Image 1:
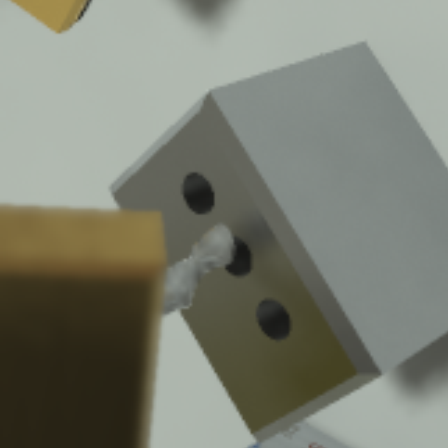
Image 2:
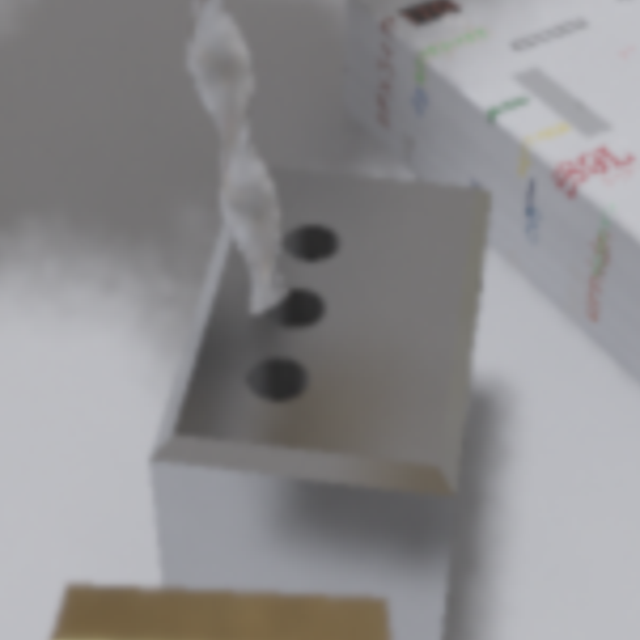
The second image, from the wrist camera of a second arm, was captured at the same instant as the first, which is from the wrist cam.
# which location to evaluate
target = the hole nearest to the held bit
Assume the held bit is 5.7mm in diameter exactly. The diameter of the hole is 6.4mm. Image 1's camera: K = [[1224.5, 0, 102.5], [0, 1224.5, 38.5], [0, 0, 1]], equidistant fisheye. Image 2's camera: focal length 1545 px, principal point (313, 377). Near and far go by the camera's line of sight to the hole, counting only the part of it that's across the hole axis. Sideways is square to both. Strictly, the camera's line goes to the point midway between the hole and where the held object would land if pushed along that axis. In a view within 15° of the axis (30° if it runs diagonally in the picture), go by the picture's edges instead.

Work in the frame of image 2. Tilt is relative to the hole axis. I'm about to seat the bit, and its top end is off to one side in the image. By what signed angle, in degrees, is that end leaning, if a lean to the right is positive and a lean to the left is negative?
-10°
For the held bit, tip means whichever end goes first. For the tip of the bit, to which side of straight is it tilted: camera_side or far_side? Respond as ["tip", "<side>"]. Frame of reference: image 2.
["tip", "camera_side"]
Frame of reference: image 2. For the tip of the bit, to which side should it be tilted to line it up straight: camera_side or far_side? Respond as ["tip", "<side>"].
["tip", "far_side"]
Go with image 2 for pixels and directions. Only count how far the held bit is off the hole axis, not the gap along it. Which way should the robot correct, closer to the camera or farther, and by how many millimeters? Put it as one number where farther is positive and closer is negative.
+1.6 mm
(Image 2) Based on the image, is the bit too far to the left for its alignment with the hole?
Yes
